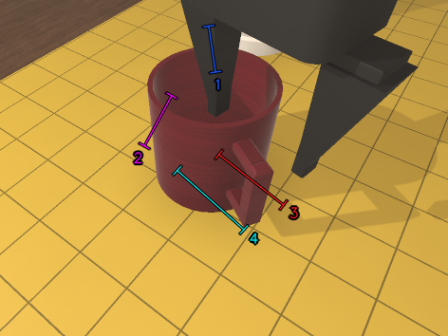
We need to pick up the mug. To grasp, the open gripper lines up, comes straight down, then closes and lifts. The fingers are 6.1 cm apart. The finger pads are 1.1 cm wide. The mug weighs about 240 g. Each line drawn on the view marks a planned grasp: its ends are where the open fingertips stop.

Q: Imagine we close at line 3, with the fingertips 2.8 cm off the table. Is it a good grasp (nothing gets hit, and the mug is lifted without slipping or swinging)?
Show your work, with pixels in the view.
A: Open fingertips: (218, 154) and (283, 204)
Way in: clear.
The fingers overlap it by 5.8 cm from their tips.
Width at the pads: 0.5 cm
Once gripped, the pads press on it about 5° from head-on.
Weight: about 240 g
Center of mass: (213, 142), 3.6 cm horizontally from the middle of where it's gripped
The pads can hold that.
Answer: Yes
